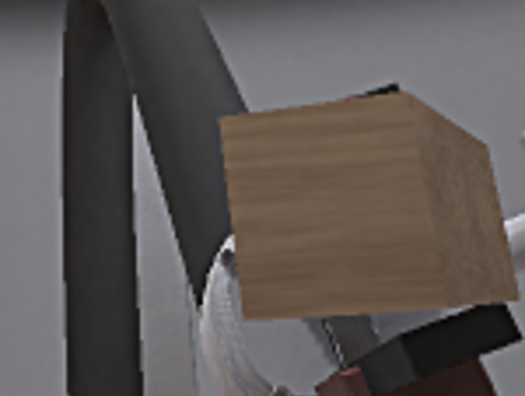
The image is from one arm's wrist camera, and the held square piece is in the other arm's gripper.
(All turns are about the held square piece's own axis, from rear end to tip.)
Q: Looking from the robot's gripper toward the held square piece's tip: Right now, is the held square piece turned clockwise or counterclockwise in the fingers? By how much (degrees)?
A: Counterclockwise, 16 deg
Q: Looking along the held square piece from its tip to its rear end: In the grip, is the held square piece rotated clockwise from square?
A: Yes
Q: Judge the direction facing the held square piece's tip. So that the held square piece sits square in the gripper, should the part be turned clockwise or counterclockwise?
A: Counterclockwise
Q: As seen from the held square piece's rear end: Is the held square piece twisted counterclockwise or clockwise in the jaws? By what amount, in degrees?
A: Counterclockwise, 16 deg
